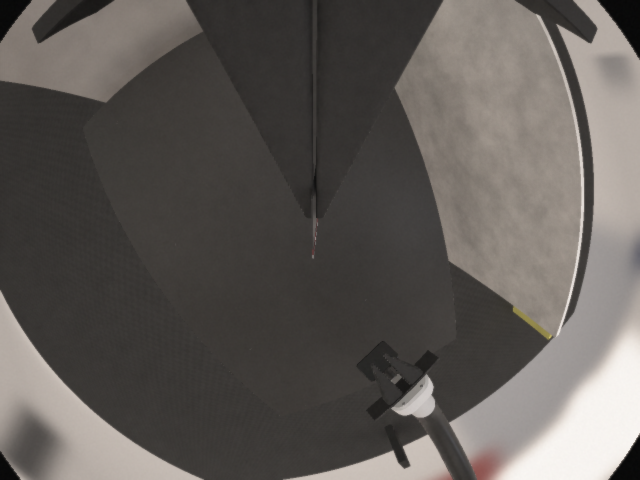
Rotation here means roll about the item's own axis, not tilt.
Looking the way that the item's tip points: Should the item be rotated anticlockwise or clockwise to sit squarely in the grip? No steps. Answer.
Anticlockwise
